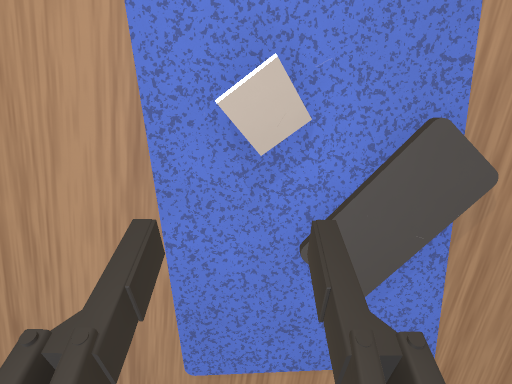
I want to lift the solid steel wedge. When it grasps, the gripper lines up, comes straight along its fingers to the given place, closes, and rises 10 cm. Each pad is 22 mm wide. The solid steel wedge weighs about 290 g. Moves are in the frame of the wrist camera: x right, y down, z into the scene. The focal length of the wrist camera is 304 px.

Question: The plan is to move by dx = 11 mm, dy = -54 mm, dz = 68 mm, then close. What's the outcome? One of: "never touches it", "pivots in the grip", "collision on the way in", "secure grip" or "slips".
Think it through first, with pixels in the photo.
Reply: Open fingertips: (207, 143) and (307, 143)
Their height above the table: 9 mm
Way in: clear.
The fingers overlap it by 5 mm from their tips.
They meet a corner or a slope.
That's too steep for friction to hold.
Answer: slips

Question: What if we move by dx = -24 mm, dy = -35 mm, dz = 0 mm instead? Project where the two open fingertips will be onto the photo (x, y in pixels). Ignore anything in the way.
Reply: (108, 161) and (256, 161)

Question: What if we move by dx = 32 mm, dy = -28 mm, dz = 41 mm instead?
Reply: (236, 180) and (351, 180)
